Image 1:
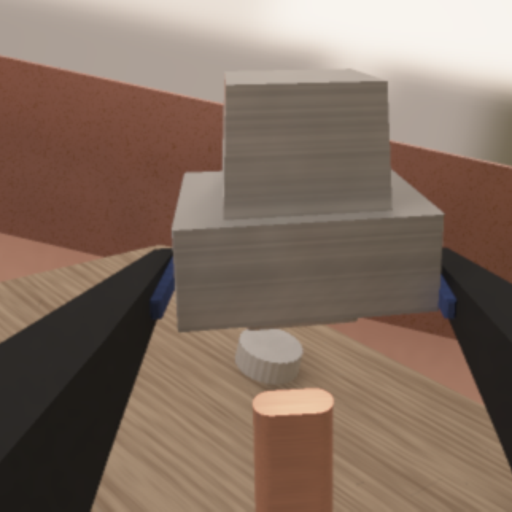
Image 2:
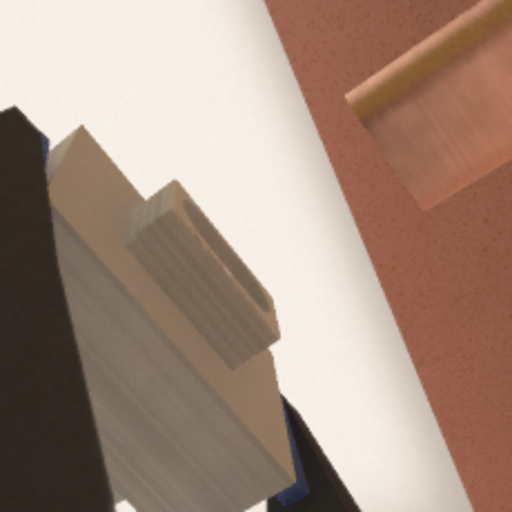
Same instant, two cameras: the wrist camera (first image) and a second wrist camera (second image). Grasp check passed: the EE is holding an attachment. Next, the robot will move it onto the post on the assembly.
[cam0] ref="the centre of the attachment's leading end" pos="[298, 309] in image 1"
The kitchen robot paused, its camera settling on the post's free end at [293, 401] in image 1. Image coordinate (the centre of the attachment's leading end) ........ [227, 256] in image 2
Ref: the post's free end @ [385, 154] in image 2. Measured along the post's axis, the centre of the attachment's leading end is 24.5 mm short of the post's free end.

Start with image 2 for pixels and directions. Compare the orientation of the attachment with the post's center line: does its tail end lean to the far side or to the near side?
Near side
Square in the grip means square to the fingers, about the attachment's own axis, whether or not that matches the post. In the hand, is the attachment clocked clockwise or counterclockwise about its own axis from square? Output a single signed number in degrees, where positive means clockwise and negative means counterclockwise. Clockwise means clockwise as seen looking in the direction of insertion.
-8
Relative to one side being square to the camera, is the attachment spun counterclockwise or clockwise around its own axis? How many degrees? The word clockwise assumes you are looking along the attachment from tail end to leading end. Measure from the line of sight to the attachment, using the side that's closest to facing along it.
19° clockwise
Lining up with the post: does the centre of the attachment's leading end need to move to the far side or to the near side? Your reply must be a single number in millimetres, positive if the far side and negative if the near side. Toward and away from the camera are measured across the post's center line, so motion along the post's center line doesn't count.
3
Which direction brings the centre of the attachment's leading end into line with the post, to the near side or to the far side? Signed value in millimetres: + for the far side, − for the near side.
3
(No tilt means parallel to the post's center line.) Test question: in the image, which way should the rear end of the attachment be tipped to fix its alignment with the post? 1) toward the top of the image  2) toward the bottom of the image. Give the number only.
1
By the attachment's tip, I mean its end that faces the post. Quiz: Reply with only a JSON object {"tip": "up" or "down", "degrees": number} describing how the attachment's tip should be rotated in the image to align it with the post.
{"tip": "down", "degrees": 2}
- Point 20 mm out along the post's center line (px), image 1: [292, 322]
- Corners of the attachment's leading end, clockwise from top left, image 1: [243, 298], [343, 290], [358, 322], [246, 332]
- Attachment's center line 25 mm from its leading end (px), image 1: [298, 205]
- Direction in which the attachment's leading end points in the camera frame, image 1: [0.01, 0.98, 0.21]
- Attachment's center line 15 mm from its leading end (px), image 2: [143, 315]
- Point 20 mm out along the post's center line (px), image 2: [258, 236]
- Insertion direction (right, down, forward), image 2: [0.76, -0.52, -0.39]
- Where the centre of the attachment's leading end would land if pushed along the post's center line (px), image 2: [384, 154]
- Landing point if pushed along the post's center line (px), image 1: [299, 409]
